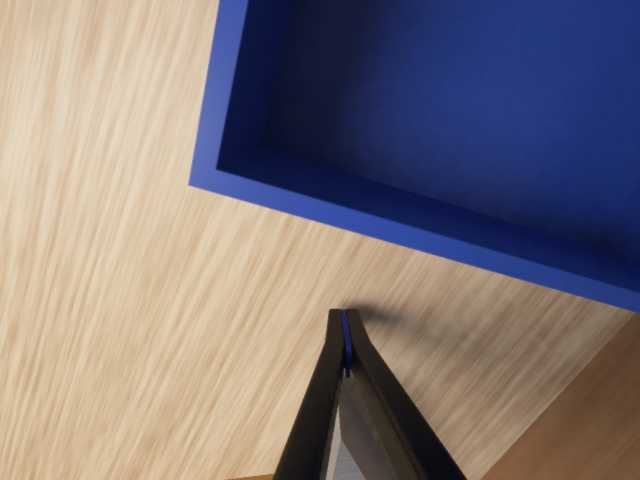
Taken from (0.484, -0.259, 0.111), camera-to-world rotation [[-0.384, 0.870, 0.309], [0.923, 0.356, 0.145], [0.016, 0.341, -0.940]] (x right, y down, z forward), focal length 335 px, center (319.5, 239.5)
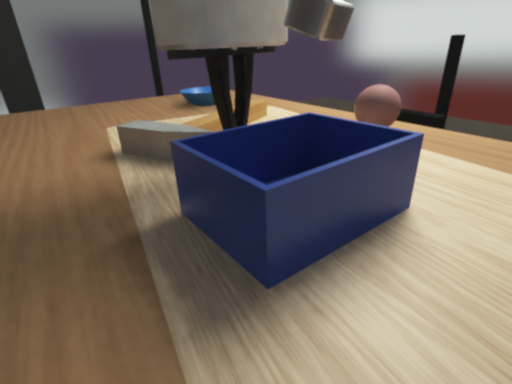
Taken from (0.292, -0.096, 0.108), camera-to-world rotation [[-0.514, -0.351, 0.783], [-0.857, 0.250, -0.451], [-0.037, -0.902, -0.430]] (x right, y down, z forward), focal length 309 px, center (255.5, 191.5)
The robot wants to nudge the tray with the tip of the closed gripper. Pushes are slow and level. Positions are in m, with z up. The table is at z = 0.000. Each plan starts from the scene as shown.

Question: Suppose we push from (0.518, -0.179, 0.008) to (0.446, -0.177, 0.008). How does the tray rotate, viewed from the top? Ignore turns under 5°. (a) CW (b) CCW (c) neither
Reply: b

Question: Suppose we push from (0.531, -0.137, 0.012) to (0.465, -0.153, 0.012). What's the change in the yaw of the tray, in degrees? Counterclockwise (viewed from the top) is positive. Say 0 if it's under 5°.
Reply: 14

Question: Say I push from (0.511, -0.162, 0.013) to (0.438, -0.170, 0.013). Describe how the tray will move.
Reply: It slides, and turns counterclockwise by about 35° (seen from above).

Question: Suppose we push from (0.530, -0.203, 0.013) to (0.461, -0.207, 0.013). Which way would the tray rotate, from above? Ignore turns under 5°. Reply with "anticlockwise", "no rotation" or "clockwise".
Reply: anticlockwise

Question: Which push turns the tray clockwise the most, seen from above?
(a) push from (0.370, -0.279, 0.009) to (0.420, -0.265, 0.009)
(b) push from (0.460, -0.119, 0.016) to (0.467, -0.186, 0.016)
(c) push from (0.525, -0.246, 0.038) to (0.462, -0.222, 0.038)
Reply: (b)

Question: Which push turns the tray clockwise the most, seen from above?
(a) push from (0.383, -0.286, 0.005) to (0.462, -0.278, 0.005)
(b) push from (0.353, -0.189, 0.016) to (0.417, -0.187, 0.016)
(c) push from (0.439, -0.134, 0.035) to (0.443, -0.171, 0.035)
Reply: (b)

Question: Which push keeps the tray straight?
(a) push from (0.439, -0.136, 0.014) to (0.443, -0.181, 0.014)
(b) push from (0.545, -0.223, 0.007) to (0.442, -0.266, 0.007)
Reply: (a)
